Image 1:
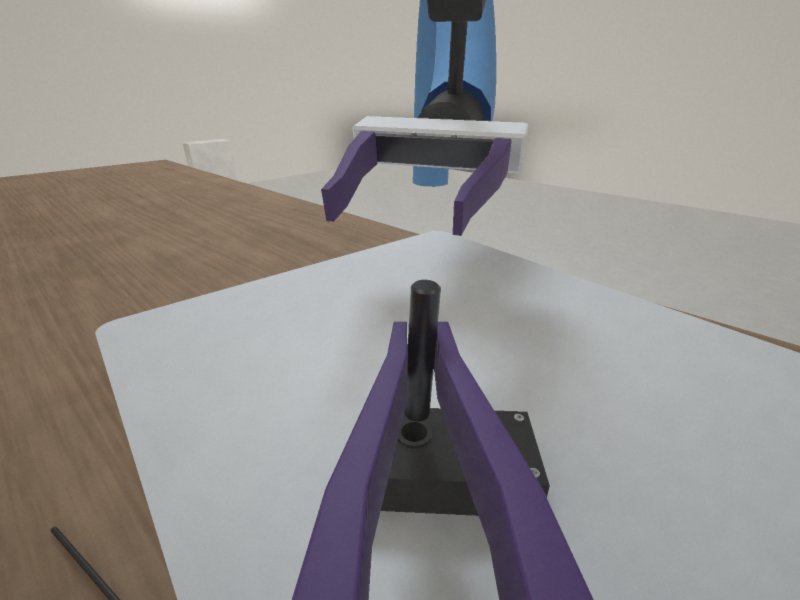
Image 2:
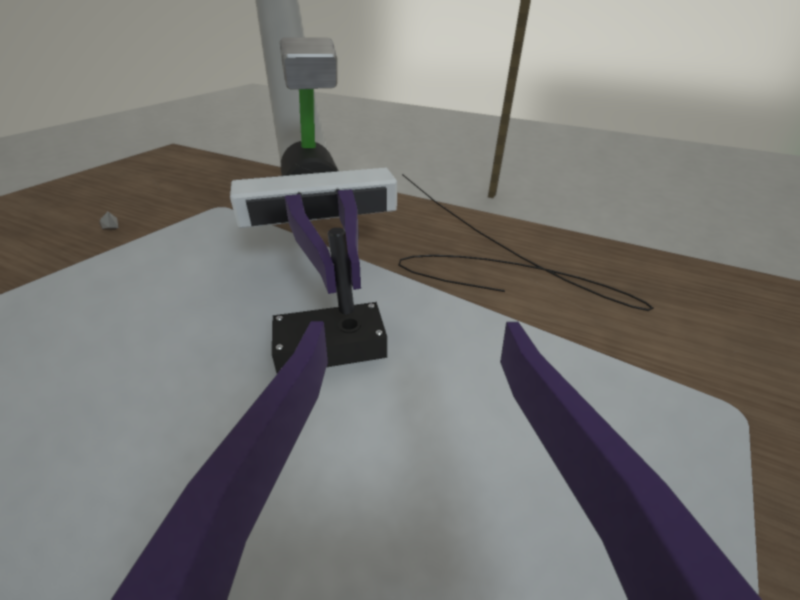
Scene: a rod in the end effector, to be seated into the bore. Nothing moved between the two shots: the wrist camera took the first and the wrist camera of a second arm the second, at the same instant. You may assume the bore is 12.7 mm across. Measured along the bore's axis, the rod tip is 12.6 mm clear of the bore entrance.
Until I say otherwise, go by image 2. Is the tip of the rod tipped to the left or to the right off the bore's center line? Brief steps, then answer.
Tip at (346, 310)
50 mm back along its center line: (339, 253)
If it were straight, that would be at (342, 253)
The difference has a component of 2.8 px to the left
At about 1.5 px/mm, that's 2.8 / 1.5 = 1.9 mm
Its top leans asin(1.9 / 50) = 2° that way, so its tip points to the right
=> Right
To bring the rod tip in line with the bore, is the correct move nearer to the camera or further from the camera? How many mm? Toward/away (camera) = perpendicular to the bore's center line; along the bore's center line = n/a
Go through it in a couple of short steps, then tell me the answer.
Image 2: tip at (346, 310), bore at (349, 323)
Image 1: tip at (416, 414), bore at (414, 431)
Let g be the gap along the axis, d the offset away from image 2's camera, and s the offset to the right in image 2
s ≈ -1.2 mm
In image 2 it looks 10.3 mm out along the axis: 0.75 g + 0.66 d = 10.3
In image 1 it looks 7.7 mm out along the axis: 0.7 g - 0.72 d + 0.07 s = 7.7
Solving: g = 12.5 mm, d = 1.4 mm
=> 1.4 mm nearer
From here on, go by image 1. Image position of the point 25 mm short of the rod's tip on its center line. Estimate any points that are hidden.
(419, 371)
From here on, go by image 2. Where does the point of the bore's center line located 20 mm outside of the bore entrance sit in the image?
(348, 303)
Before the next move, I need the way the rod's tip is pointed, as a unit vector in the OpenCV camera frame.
[0.02, 0.79, 0.62]
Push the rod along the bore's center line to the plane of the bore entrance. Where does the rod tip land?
(347, 323)
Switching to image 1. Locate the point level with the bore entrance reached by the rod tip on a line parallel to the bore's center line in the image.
(416, 433)
